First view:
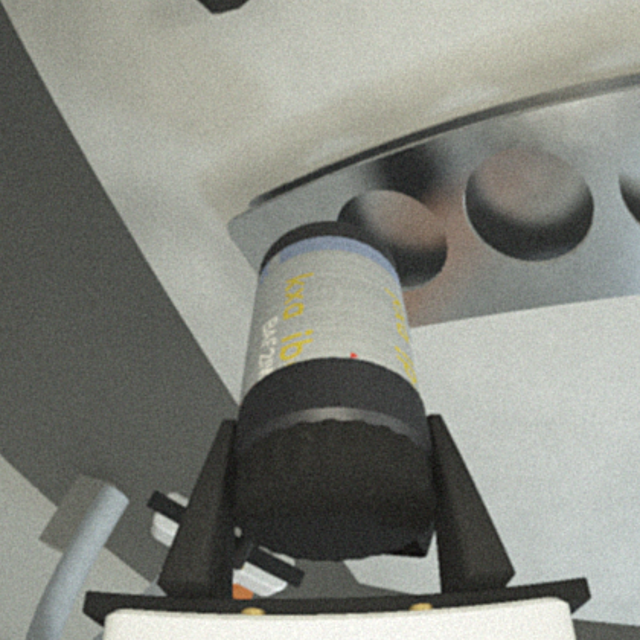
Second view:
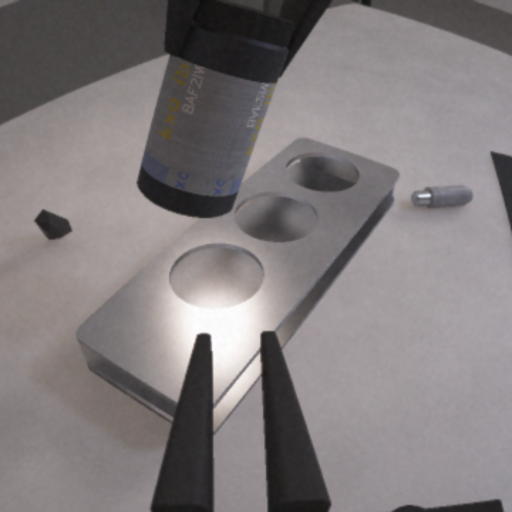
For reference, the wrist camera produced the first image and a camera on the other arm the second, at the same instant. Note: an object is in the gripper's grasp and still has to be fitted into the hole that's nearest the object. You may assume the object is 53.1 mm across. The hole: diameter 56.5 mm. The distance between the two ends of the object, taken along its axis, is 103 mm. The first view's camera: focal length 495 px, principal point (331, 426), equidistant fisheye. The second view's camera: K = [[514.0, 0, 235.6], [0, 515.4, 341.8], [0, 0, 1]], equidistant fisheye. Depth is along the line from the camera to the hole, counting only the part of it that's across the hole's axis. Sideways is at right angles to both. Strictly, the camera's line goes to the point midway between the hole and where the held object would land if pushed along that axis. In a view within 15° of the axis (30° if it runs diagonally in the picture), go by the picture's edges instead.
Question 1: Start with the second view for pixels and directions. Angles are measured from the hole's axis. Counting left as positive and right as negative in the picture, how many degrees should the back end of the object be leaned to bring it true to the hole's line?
20°
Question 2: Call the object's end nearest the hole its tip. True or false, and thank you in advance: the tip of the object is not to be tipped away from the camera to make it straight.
False
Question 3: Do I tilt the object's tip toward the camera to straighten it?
No.
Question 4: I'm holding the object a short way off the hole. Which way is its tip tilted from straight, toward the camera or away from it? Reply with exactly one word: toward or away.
toward
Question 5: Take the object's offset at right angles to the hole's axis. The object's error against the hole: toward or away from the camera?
Away
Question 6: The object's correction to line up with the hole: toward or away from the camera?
Toward
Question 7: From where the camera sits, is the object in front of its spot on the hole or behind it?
behind
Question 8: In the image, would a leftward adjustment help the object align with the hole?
No
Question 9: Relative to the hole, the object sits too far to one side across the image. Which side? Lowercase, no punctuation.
left
